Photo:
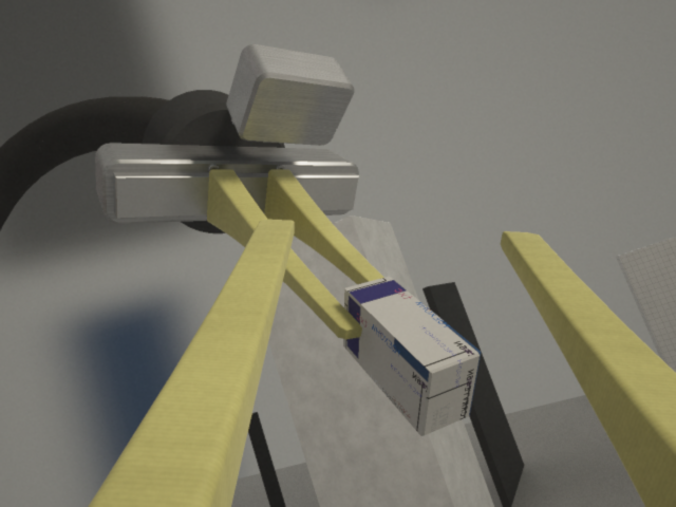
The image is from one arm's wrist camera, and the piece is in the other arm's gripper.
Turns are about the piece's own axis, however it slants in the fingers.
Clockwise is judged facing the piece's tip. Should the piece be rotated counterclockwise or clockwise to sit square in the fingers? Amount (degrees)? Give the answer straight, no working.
clockwise, 9°
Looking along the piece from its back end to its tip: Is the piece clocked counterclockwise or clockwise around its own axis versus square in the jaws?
clockwise
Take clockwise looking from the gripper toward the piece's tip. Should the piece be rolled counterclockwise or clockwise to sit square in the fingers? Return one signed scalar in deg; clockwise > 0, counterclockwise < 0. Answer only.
-9
